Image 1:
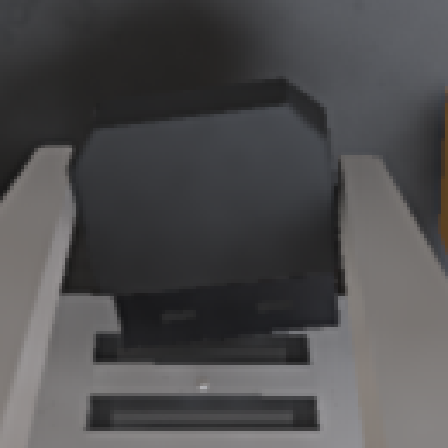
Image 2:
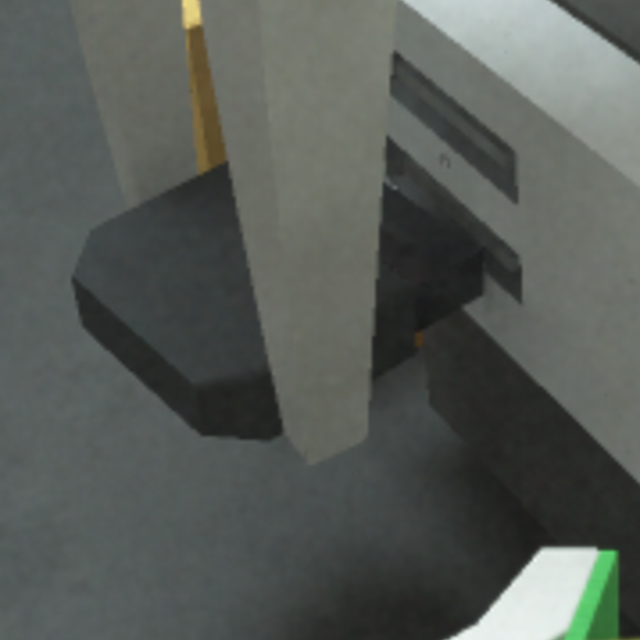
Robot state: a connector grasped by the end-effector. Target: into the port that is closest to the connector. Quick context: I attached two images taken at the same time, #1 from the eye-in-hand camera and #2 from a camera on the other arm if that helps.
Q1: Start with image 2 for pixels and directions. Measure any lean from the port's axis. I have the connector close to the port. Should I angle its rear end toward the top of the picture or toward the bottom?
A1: Top
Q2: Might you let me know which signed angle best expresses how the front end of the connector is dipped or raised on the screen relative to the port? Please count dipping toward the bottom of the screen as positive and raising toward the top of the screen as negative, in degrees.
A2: -6°
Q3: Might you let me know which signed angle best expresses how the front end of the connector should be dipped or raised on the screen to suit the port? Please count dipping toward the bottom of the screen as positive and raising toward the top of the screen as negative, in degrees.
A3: +6°
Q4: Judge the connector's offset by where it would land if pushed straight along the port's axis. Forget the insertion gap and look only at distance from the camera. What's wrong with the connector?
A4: Too far from the camera.
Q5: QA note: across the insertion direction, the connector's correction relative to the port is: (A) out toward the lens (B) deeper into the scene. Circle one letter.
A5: A
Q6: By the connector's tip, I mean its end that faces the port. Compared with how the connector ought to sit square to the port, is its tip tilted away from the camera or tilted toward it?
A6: Away from the camera
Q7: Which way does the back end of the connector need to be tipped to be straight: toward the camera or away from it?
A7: The back end needs to be tipped away from the camera.
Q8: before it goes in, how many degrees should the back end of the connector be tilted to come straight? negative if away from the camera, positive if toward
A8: -8°
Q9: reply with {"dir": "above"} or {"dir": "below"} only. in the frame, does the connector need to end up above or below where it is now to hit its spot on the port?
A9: {"dir": "below"}
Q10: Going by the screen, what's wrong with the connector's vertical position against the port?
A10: It's high
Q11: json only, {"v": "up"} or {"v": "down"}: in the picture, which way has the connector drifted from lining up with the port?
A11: {"v": "up"}
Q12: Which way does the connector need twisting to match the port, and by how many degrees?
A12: Counterclockwise, 2°
